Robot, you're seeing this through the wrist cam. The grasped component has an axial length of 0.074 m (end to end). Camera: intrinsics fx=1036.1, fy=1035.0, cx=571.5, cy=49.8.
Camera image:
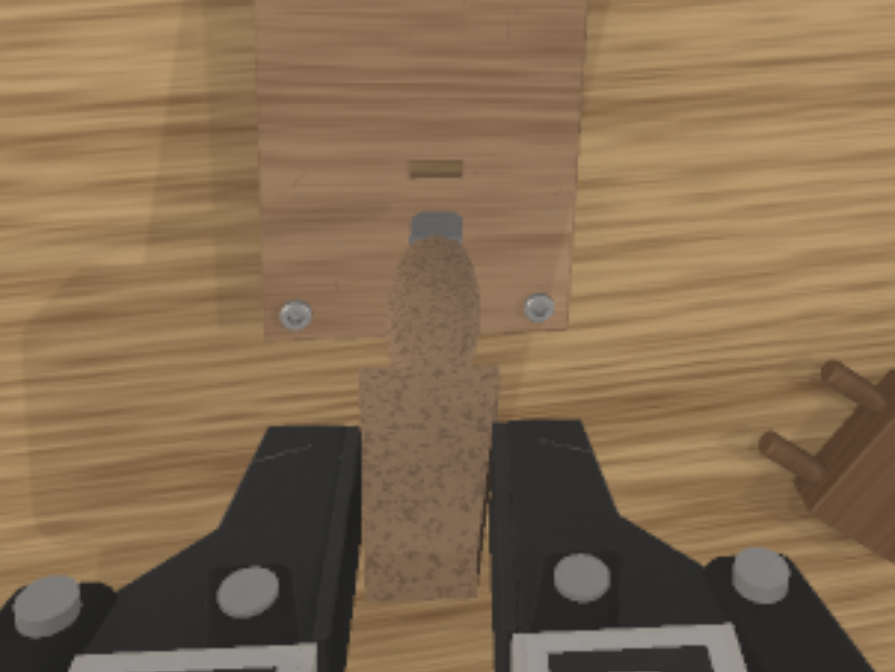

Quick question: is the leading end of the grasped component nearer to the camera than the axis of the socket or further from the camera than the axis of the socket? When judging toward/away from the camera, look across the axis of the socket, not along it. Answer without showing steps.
further

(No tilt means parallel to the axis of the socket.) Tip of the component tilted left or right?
Right

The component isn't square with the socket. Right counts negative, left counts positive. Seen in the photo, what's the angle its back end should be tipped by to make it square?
-3°
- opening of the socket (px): x=436, y=170
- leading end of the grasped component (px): x=437, y=216
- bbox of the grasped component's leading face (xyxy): [421, 212, 453, 221]
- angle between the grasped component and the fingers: 0°
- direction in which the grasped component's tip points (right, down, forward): [-0.10, -0.29, 0.95]
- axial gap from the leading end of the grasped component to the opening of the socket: 8.1 mm
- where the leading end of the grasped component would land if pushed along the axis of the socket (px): x=435, y=195
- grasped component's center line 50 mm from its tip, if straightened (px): x=451, y=410
